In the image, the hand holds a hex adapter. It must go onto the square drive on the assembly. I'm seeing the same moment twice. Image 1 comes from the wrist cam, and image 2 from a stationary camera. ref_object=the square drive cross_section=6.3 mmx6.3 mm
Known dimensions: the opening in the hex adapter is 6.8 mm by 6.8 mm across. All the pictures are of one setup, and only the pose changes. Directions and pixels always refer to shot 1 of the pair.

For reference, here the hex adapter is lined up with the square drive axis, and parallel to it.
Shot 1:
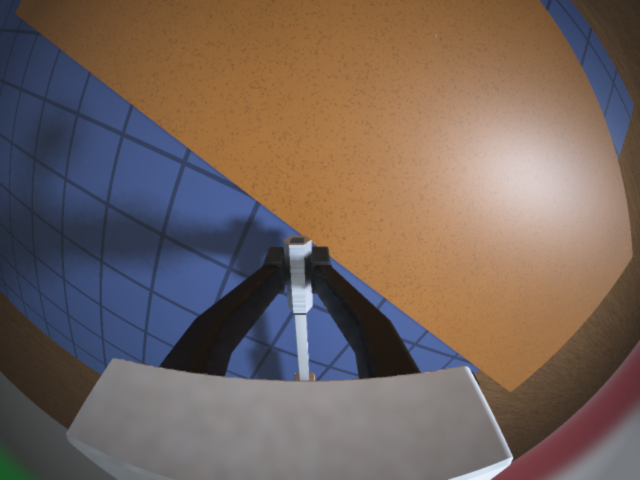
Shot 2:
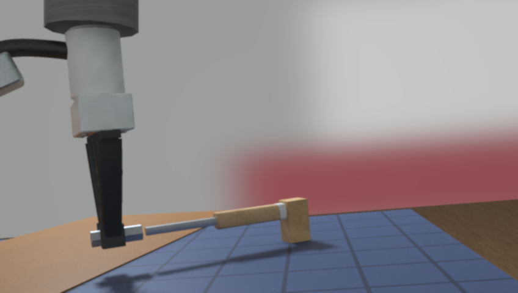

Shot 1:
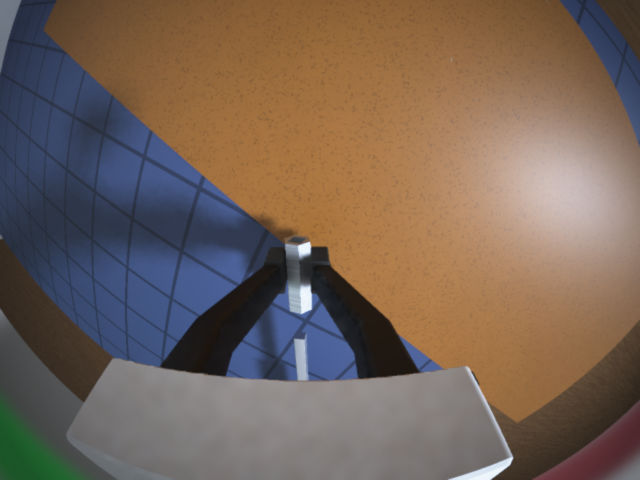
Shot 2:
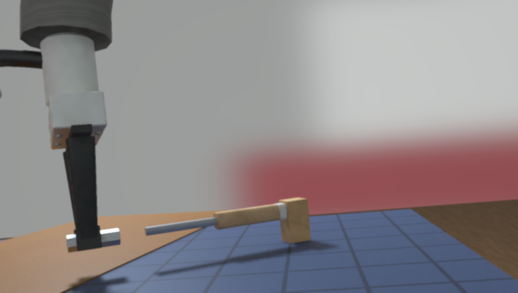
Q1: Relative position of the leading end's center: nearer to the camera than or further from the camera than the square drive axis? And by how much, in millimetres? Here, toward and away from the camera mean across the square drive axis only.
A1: 0.7 mm further

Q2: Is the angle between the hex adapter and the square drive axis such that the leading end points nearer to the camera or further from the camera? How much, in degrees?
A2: 0 degrees

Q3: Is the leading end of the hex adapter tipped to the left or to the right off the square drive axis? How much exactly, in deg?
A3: 0 degrees
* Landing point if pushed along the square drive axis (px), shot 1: (301, 334)

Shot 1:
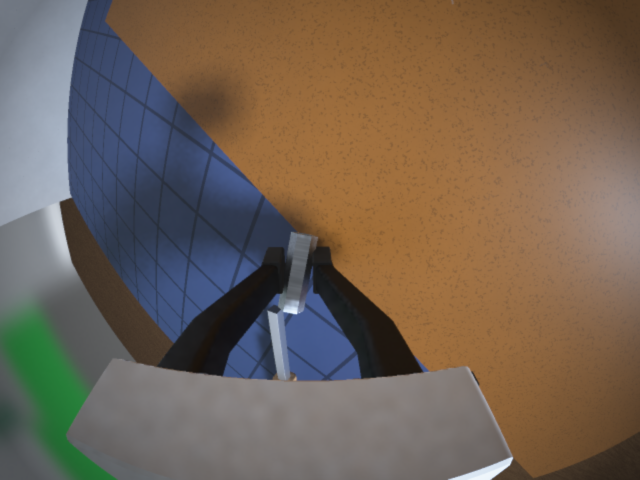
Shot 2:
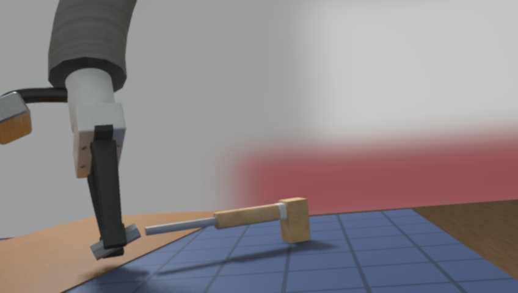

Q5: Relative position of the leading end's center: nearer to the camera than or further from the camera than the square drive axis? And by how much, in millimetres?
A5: 6.9 mm nearer

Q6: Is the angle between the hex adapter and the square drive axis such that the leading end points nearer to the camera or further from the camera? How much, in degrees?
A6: 16 degrees nearer

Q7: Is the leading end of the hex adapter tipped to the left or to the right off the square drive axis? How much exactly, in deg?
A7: 14 degrees left
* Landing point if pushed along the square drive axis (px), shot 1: (291, 315)

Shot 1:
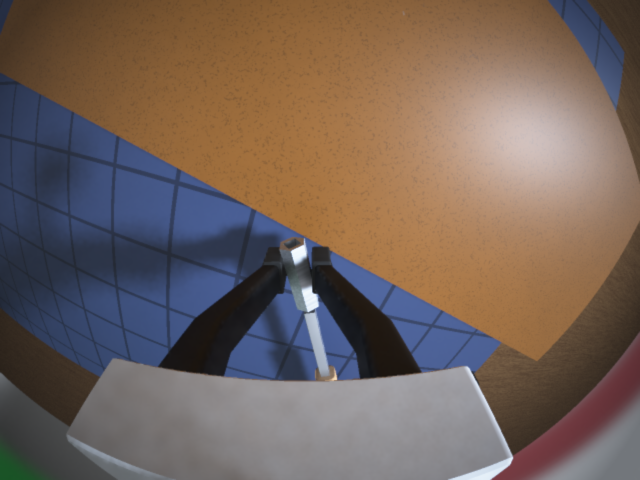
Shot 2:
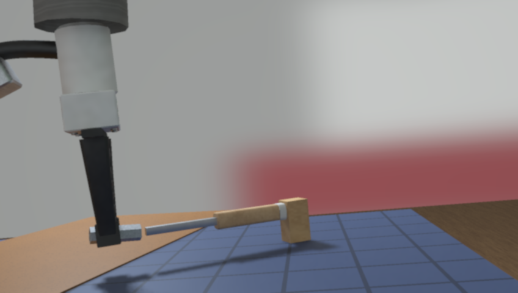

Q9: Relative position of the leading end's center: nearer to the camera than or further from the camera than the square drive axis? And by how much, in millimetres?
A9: 0.1 mm nearer

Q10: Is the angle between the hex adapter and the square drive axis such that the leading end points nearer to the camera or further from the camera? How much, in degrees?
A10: 4 degrees further

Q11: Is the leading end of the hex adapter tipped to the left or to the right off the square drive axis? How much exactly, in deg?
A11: 1 degree right
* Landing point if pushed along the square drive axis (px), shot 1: (309, 309)
